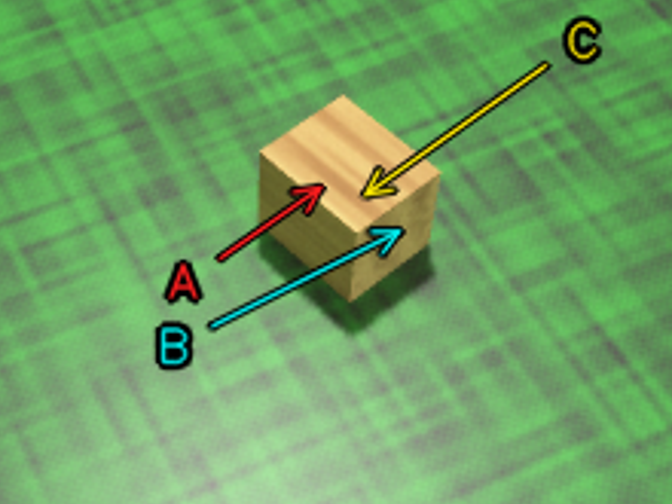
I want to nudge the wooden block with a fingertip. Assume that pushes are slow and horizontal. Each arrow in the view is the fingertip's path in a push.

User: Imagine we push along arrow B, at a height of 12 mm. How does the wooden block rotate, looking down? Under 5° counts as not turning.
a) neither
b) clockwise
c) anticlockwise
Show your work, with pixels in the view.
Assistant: The push goes from (211, 326) to (398, 231).
In the view, it goes mostly right.
The center of mass is at (346, 198).
The push's line passes below the center of mass.
Pushing right, below the center of mass, turns it counterclockwise.
Answer: c
